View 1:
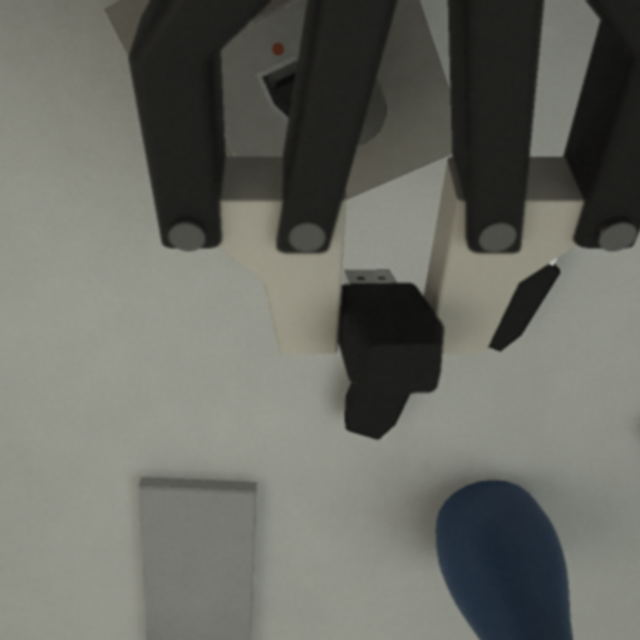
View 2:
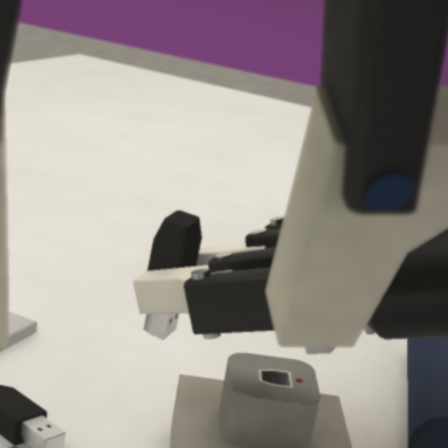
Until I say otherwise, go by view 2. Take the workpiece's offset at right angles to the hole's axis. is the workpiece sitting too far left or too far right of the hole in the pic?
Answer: too far left

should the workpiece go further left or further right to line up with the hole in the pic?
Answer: further right

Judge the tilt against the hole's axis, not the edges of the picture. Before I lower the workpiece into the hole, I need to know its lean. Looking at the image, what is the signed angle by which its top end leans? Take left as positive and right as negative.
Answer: -3°

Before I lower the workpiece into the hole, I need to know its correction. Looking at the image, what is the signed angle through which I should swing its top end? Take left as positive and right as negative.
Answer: 3°

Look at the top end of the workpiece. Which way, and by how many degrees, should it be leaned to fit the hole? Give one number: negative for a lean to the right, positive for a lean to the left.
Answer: +3°

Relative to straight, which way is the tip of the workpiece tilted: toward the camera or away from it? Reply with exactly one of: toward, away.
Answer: away

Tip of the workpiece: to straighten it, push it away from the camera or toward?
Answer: Toward

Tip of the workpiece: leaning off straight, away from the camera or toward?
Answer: Away

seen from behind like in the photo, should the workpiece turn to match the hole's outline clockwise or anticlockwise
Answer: anticlockwise

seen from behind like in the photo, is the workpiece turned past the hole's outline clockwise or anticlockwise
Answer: clockwise
